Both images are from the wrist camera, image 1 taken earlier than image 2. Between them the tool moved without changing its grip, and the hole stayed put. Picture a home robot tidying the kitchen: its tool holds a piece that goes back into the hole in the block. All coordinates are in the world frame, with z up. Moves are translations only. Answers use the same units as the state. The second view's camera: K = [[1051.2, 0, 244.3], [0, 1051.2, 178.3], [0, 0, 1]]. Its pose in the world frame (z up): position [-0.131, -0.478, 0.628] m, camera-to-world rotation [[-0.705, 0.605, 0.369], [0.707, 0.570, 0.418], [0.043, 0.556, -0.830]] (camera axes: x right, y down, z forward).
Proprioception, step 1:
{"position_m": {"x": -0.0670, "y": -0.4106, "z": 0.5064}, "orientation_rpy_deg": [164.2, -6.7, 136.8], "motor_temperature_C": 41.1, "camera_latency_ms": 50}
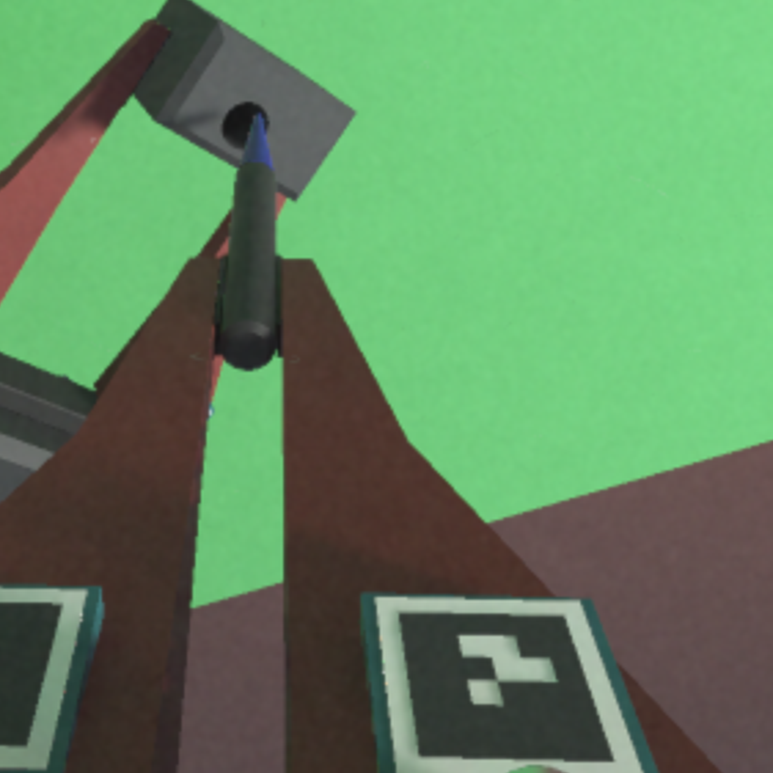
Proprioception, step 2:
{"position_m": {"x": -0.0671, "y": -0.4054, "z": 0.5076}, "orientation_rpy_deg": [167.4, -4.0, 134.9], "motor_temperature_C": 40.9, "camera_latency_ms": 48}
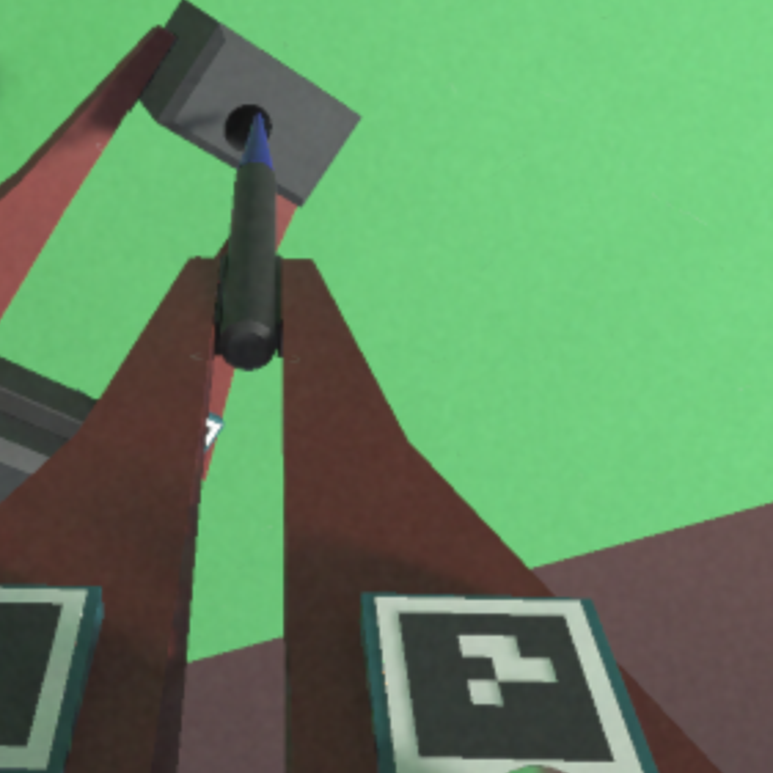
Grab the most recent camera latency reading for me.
48 ms
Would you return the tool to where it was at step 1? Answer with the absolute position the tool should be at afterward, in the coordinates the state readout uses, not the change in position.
{"x": -0.0670, "y": -0.4106, "z": 0.5064}
